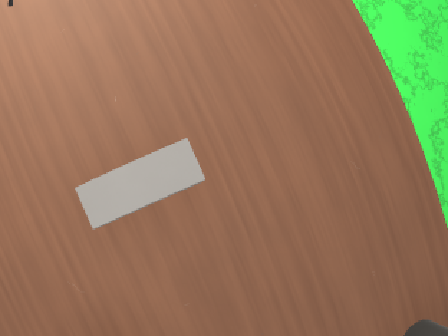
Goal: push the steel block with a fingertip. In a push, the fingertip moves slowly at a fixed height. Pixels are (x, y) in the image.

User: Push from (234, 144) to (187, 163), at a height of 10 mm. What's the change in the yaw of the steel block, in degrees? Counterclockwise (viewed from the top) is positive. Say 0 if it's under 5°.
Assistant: 0
